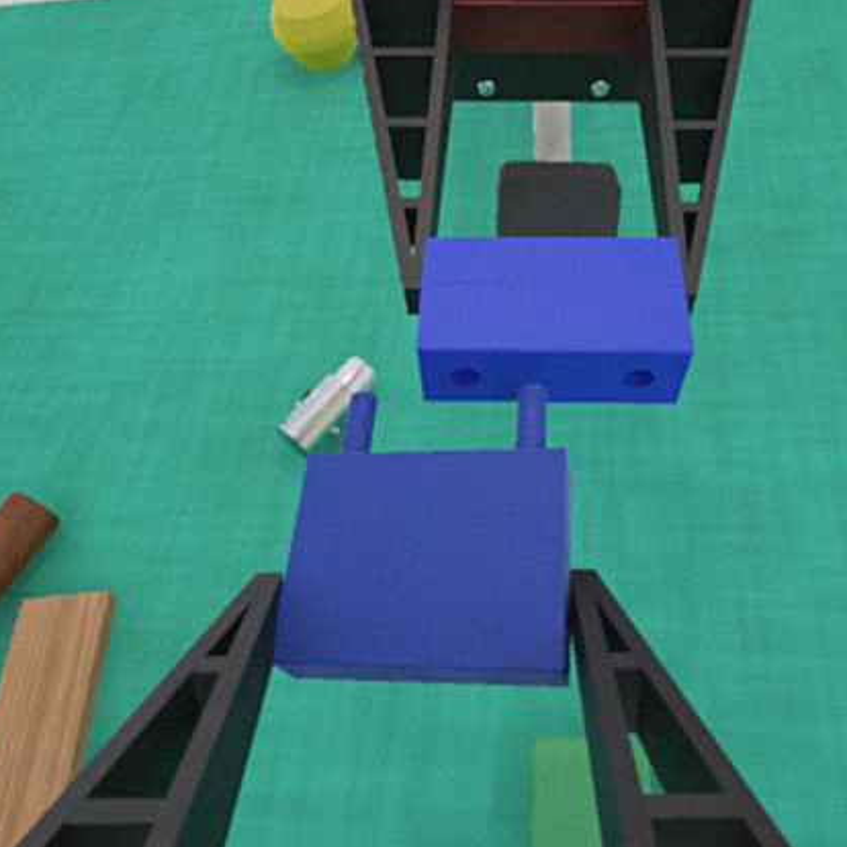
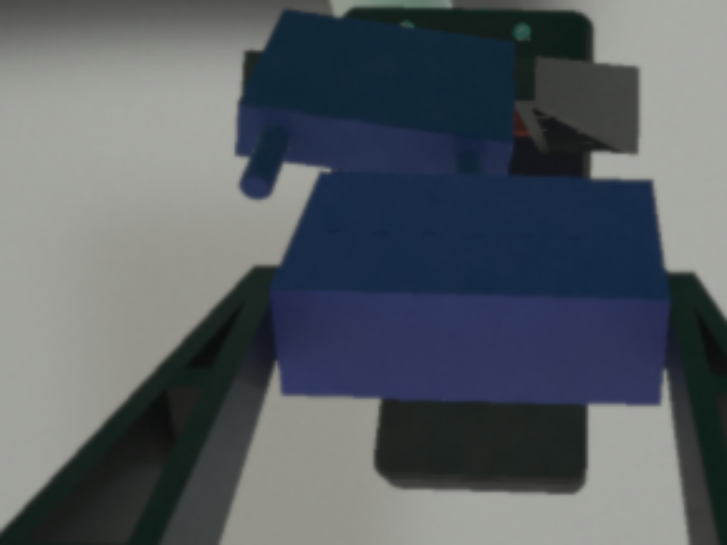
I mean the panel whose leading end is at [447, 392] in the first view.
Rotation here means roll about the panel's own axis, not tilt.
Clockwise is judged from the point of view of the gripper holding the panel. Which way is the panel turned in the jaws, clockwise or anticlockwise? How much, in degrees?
anticlockwise, 10.3 deg

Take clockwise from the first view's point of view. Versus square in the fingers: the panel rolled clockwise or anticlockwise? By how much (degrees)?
anticlockwise, 10.3 deg

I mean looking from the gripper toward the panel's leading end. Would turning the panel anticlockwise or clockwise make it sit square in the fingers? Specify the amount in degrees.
clockwise, 10.3 deg

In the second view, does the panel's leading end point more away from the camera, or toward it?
toward
